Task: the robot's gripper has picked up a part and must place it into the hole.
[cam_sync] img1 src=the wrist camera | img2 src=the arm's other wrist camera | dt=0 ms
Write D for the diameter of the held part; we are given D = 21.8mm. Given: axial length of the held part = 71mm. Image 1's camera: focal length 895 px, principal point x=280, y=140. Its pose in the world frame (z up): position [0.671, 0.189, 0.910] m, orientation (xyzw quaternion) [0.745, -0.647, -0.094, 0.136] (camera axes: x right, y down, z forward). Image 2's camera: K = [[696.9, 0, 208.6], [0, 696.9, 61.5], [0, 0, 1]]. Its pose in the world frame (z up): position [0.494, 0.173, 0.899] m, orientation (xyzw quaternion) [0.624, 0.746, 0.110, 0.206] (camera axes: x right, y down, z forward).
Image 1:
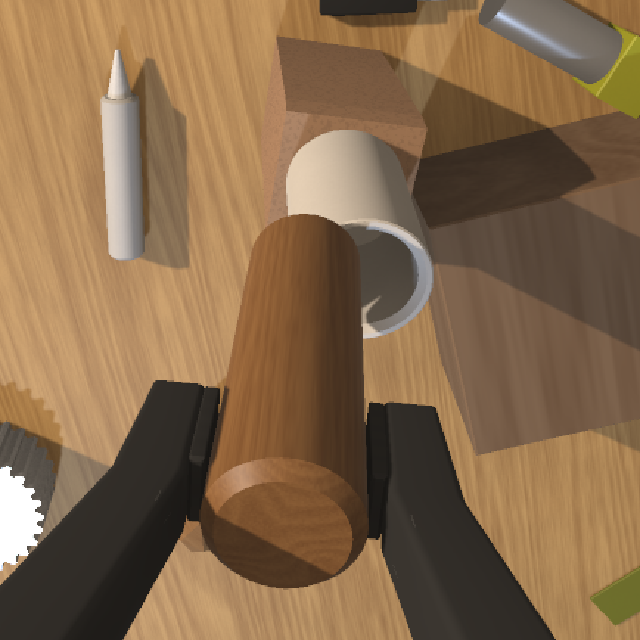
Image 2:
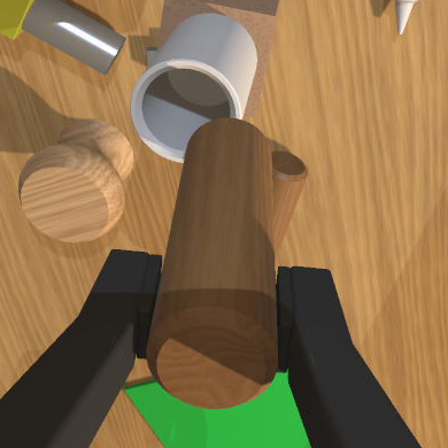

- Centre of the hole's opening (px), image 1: x=362, y=281
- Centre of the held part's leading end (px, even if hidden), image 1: x=305, y=258
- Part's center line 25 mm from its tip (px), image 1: x=299, y=329
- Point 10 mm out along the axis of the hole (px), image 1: x=368, y=310
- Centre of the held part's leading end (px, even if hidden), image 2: x=228, y=152
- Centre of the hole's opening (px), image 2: x=184, y=113
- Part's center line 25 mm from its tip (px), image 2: x=224, y=207
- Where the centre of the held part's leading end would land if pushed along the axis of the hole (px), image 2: x=230, y=145
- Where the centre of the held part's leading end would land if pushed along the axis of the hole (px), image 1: x=304, y=248
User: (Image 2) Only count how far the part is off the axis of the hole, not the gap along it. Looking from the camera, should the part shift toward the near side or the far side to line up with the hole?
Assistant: Near side
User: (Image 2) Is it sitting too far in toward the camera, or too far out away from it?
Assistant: Too far out away from it
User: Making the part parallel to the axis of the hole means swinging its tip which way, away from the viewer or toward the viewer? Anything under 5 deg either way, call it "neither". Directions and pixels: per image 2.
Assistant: neither
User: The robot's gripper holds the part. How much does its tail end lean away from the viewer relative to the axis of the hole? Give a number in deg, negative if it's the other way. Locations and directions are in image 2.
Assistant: +0.9
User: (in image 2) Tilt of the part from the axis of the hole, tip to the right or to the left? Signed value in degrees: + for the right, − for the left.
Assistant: -5.6
